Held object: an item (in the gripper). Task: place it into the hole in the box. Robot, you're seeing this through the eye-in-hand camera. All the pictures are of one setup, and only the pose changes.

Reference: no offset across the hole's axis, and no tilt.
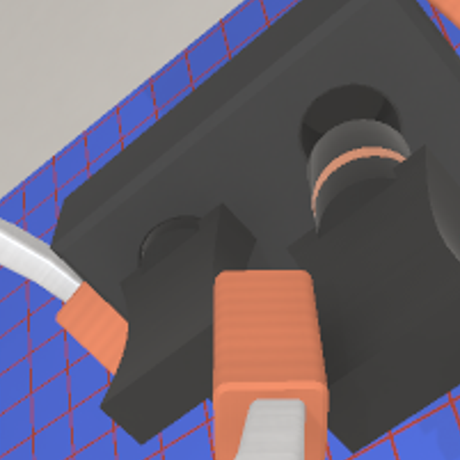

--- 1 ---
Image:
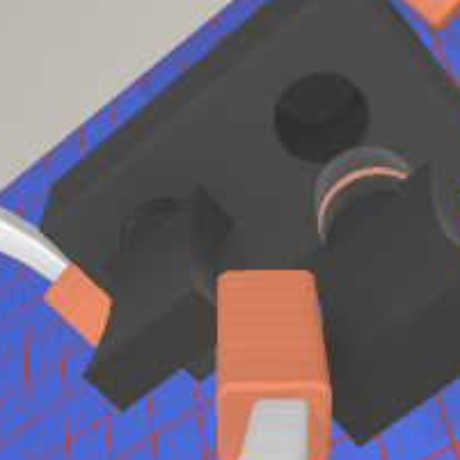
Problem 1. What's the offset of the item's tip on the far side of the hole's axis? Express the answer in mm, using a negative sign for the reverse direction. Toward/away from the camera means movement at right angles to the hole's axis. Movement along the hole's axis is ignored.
3.8
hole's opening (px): (321, 120)
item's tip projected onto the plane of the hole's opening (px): (349, 137)
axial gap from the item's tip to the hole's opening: 20.2 mm

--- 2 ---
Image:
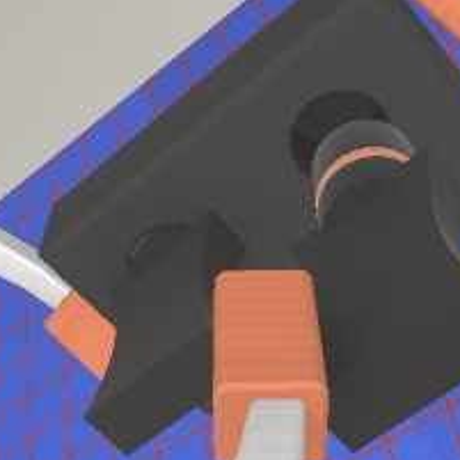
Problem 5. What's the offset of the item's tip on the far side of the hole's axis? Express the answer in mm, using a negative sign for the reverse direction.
0.7
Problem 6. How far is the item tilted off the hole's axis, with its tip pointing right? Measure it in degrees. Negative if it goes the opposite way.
0
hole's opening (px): (341, 141)
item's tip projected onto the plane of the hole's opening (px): (356, 141)
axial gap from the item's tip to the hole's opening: 8.1 mm

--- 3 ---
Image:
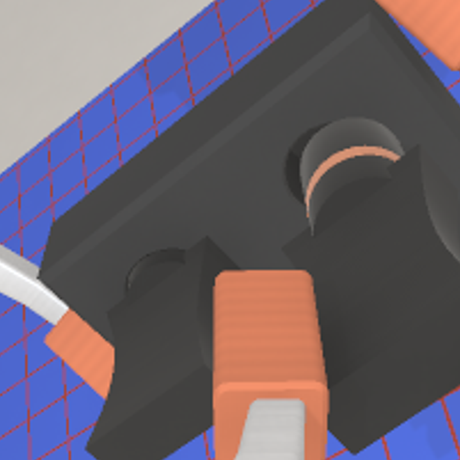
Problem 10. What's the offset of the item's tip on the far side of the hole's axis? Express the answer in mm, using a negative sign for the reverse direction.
-5.0
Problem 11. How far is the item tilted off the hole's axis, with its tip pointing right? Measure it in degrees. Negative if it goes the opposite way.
-2
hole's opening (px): (334, 170)
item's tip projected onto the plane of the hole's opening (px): (344, 135)
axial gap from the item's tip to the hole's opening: 8.7 mm

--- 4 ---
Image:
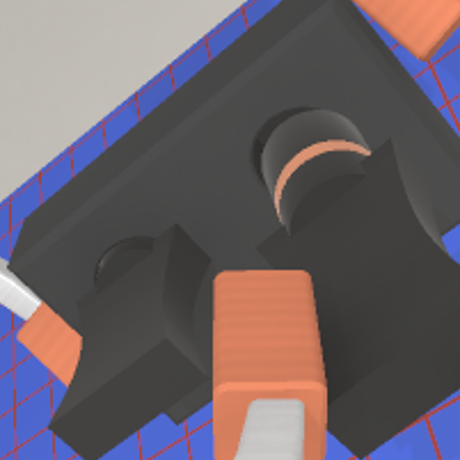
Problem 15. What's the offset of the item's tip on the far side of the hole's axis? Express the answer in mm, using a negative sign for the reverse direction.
-4.8
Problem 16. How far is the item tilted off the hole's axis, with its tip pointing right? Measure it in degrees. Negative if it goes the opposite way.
-8
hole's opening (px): (301, 156)
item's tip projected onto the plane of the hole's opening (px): (305, 124)
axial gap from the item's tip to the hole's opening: 11.2 mm

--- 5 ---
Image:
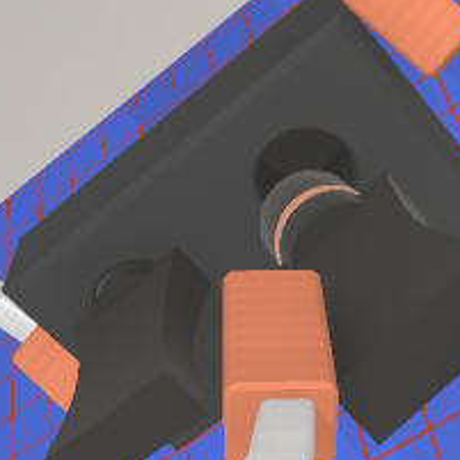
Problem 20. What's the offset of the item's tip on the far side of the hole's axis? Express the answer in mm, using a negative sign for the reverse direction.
3.4
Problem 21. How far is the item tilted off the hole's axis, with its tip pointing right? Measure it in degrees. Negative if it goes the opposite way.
-12
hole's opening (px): (305, 178)
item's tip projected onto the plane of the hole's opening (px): (303, 201)
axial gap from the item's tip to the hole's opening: 5.4 mm

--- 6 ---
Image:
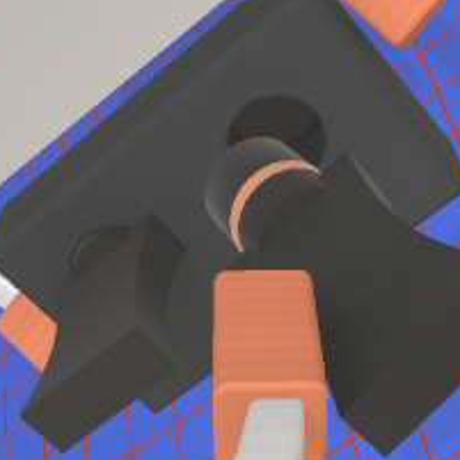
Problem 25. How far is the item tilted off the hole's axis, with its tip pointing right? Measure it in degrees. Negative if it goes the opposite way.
-20
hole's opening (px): (276, 144)
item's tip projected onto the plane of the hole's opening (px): (247, 146)
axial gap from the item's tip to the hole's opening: 13.2 mm
